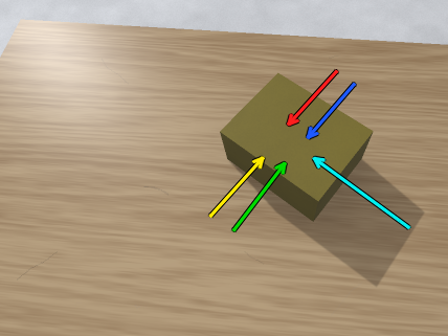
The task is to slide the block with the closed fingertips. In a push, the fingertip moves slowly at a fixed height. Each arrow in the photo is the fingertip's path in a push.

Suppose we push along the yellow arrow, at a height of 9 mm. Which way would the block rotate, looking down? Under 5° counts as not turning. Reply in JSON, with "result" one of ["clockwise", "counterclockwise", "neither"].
{"result": "clockwise"}
